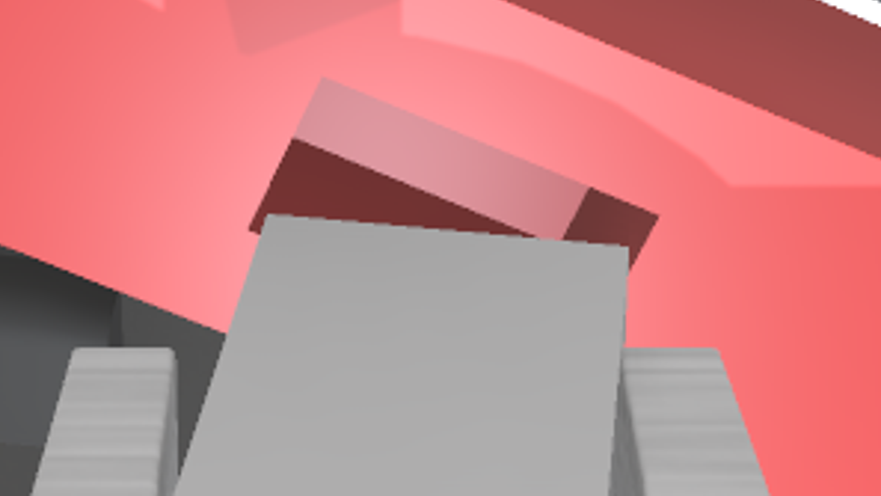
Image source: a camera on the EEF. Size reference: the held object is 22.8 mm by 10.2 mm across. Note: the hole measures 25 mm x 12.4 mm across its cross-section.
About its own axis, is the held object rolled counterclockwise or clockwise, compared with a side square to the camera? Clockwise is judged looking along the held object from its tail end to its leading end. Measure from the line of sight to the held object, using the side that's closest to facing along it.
counterclockwise
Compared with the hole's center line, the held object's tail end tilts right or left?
left
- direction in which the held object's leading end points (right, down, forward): [0.16, -0.38, 0.91]
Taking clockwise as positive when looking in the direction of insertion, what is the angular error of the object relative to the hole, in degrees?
-24°
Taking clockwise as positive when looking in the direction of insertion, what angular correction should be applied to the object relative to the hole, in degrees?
24°
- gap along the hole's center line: 10 mm
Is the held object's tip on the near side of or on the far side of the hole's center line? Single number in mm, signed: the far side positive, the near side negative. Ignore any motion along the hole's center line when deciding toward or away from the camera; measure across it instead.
0
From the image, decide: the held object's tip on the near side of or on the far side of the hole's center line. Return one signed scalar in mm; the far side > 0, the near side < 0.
0
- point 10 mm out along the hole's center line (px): (460, 300)
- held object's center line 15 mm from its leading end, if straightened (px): (458, 428)
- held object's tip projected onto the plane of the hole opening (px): (440, 218)
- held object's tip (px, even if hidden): (446, 291)
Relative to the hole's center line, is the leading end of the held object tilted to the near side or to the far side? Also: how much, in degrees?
near side, 6°
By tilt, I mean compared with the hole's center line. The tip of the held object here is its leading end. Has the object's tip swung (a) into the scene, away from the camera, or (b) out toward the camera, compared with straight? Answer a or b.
b
